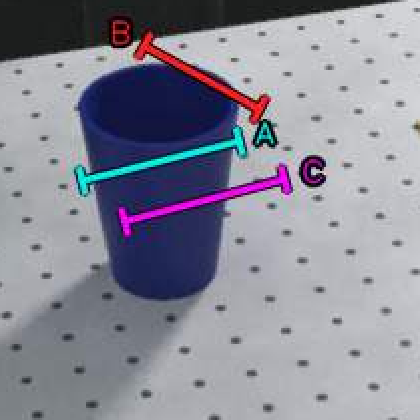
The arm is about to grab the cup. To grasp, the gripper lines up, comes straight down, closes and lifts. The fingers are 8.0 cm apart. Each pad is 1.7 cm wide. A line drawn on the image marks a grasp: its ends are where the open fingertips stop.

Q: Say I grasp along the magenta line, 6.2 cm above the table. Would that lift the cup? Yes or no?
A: No
